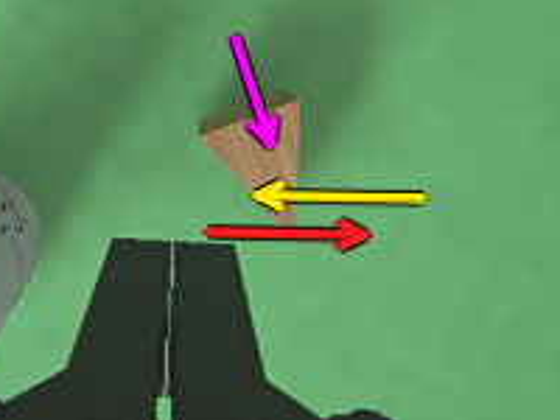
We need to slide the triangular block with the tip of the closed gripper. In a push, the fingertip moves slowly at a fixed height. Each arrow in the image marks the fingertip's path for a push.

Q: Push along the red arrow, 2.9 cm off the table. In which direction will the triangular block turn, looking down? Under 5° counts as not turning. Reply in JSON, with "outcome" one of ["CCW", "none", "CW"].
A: {"outcome": "CCW"}
